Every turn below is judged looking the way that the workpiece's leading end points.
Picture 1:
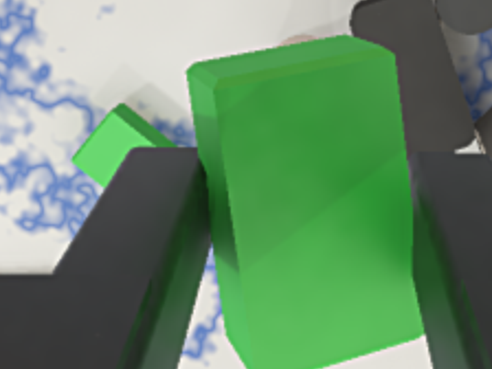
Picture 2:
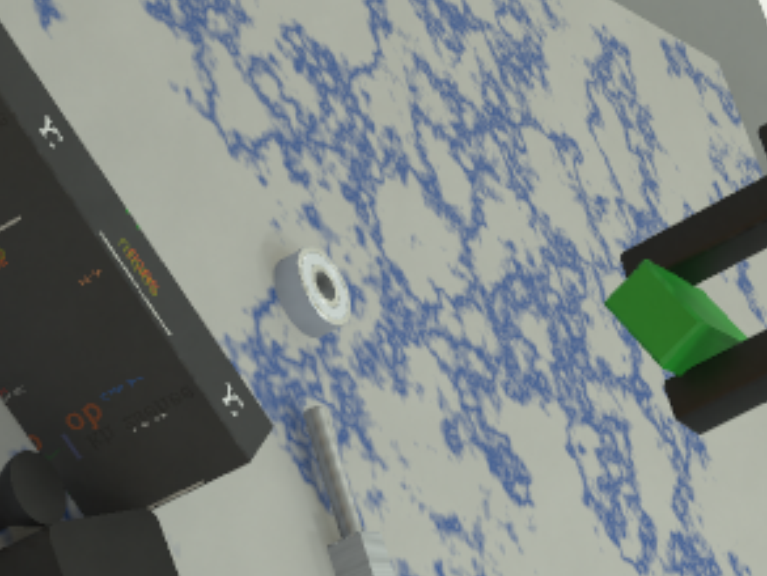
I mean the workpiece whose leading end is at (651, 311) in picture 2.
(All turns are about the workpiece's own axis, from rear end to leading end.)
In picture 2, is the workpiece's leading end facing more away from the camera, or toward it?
toward
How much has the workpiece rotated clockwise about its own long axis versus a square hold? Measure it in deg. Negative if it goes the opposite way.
19
